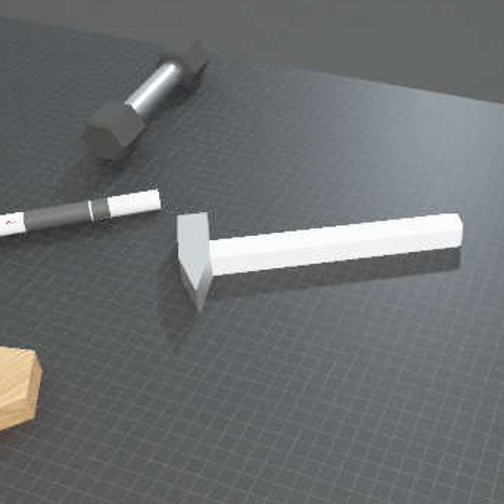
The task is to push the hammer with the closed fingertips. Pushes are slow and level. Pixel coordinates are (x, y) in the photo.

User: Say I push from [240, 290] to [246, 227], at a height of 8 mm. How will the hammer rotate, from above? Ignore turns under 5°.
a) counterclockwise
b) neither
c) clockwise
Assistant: a
